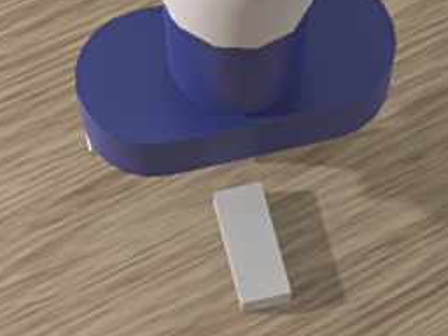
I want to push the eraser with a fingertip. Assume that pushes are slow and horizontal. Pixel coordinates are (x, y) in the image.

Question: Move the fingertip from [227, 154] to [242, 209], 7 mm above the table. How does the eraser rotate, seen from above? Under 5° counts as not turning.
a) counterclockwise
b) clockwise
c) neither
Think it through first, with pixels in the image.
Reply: In the image, it goes mostly down.
The center of mass is at [251, 246].
The push's line passes through the center of mass.
Pushing down, through the center of mass, slides it with almost no turn.
Answer: c
